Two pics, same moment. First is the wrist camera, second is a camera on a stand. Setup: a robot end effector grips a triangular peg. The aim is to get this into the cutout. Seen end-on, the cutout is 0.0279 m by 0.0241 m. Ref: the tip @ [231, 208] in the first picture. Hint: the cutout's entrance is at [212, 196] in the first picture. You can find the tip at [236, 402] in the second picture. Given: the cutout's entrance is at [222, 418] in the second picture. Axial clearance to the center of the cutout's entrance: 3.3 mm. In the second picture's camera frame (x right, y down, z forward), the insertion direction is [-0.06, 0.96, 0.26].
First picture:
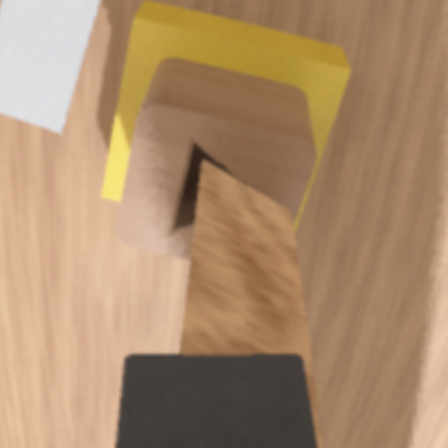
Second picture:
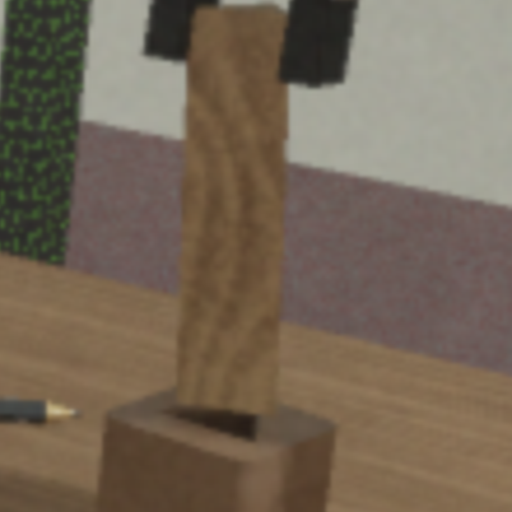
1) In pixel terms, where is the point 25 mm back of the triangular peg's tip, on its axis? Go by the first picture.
[230, 257]
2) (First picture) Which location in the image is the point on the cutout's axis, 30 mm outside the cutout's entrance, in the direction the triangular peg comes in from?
[204, 264]
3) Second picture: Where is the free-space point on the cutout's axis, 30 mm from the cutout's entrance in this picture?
[236, 307]
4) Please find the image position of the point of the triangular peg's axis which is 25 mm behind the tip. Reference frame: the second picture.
[240, 308]
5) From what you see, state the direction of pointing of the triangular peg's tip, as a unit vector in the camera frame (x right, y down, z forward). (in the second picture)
[0.00, 0.98, 0.19]
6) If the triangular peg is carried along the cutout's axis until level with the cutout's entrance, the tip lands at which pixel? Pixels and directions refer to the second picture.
[235, 415]
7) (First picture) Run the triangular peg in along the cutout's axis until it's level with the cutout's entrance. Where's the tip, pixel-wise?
[231, 201]
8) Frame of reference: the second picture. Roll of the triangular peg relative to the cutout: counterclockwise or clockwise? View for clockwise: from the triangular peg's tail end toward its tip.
counterclockwise
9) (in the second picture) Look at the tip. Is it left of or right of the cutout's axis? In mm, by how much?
3.0 mm right
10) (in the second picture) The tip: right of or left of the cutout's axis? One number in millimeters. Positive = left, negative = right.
-3.0
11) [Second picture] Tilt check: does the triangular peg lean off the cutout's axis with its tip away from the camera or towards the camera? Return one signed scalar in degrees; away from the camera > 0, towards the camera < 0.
-3
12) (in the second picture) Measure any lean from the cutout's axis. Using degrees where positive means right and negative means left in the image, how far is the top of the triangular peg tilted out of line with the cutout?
-5°
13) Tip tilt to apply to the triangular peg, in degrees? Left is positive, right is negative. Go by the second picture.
+5°
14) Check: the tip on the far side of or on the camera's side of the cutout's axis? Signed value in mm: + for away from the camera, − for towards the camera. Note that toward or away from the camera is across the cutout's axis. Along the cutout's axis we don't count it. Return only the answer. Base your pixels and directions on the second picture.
4.4
